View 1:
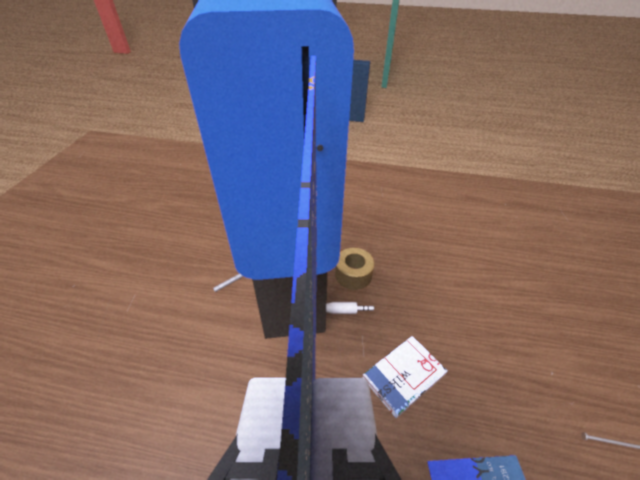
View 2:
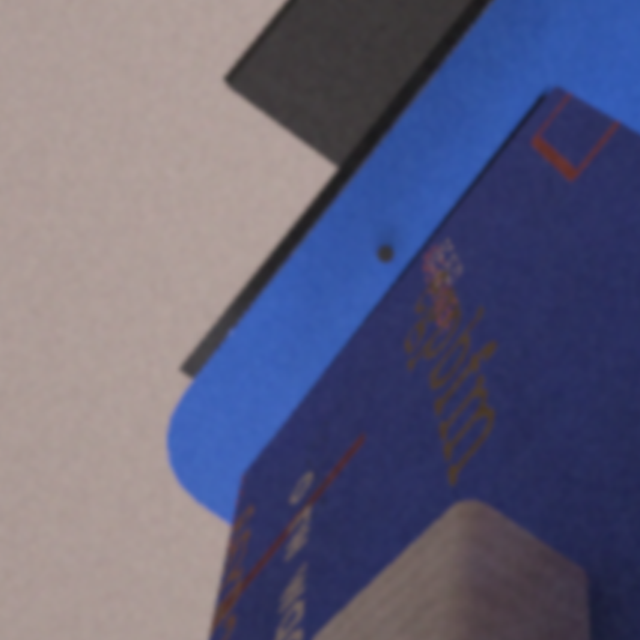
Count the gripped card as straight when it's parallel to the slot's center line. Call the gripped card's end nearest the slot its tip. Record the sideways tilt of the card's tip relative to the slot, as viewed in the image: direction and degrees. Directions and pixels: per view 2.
Left, 2°
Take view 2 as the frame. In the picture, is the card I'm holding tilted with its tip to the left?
Yes
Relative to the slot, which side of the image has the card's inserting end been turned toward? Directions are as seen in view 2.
Left
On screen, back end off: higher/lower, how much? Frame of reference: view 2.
Lower, 8°
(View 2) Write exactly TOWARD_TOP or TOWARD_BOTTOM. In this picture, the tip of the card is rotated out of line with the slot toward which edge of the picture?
TOWARD_TOP
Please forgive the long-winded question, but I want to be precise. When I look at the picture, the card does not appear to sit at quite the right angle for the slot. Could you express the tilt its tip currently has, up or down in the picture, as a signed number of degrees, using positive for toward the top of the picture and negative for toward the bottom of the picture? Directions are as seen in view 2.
+8°
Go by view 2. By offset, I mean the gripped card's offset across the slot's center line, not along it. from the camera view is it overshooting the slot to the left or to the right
to the left
